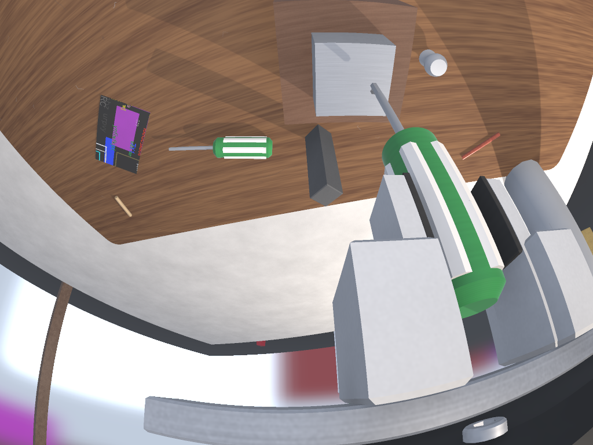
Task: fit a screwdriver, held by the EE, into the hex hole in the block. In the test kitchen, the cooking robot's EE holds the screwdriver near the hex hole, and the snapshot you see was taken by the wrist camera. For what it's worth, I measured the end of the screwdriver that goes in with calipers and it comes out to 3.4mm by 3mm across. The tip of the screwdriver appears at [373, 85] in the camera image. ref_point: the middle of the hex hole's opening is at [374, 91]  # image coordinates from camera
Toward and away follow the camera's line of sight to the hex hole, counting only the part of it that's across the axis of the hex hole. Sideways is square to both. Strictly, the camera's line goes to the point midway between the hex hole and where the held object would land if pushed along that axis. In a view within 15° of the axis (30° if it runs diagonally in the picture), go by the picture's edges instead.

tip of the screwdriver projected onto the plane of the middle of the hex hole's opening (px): [370, 79]
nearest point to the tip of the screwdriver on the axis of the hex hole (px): [377, 97]
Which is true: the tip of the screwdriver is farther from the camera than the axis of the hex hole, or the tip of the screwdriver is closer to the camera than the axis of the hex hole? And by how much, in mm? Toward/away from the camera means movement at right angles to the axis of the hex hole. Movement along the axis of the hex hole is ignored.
6.4 mm closer
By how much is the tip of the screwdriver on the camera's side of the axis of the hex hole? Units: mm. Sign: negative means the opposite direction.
6.4
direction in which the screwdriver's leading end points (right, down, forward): [-0.02, -0.80, 0.60]
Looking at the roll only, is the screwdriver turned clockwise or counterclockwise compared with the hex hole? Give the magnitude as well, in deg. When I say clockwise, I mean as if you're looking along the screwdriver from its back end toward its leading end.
Can't tell exactly from this view: probably between 35 degrees clockwise and 3 degrees counterclockwise. A closer look or another angle would help.
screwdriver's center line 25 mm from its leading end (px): [390, 113]
